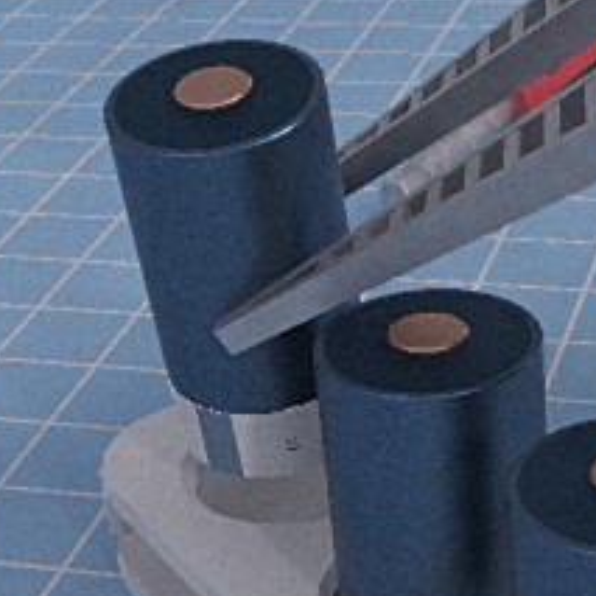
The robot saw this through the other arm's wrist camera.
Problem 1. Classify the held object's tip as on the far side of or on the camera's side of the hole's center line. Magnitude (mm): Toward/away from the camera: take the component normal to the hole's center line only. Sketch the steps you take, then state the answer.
Lower end at (279, 413), hole at (293, 460)
Gap along the axis ≈ 12.3 mm
Pushed straight in, it lands at (286, 475)
Its miss has a component of 14.1 px towards the camera
Scale that way ≈ 3.02 px/mm
Offset = 14.1 / 3.02 = 4.7 mm
Final answer: Camera's side, 4.7 mm

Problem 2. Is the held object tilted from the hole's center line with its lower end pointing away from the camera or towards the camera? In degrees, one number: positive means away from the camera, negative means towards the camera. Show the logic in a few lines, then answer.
Lower end at (279, 413)
50 mm back along its center line: (226, 157)
If it were straight, that would be at (245, 132)
The difference has a component of 19.2 px towards the camera
At about 2.47 px/mm, that's 19.2 / 2.47 = 7.8 mm
Its back end leans asin(7.8 / 50) = 9° that way, so its lower end points away from the camera
Final answer: 9
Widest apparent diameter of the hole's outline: 204 px
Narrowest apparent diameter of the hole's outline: 105 px
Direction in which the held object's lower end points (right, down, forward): [0.11, 0.74, 0.67]
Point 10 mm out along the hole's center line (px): (287, 411)
